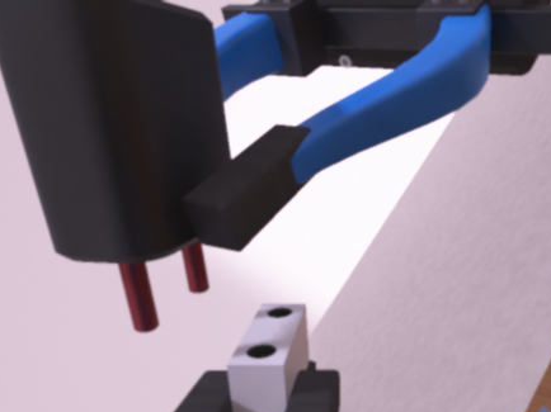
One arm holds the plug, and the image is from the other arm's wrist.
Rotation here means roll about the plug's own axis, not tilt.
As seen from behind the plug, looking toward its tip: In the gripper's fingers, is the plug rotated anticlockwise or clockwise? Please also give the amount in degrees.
15° anticlockwise
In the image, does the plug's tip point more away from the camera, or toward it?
Away
